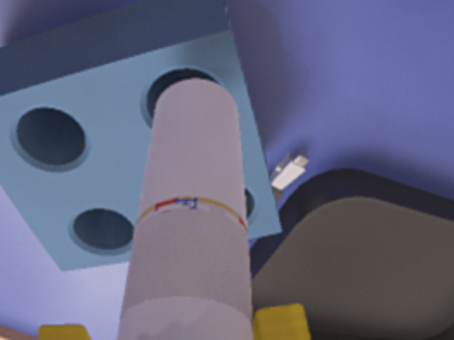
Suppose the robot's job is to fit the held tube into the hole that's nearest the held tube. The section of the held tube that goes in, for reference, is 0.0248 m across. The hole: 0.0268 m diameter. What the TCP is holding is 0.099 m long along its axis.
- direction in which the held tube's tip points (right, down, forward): [0.09, -0.54, 0.84]
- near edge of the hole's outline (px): (184, 71)
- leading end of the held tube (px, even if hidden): (196, 113)
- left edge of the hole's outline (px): (145, 107)

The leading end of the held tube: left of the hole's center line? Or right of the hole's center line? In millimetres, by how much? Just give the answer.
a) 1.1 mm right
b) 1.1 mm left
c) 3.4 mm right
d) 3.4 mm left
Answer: c

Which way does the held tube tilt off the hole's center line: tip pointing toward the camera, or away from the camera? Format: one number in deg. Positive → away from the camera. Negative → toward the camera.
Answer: 0
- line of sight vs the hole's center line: 33 degrees
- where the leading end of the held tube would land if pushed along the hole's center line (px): (195, 87)
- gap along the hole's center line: 15.1 mm

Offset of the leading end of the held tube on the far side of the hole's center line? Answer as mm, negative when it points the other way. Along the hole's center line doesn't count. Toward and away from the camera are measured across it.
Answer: -7.0

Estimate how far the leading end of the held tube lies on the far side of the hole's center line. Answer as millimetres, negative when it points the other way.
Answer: -7.0
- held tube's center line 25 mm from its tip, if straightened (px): (198, 167)
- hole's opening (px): (185, 105)
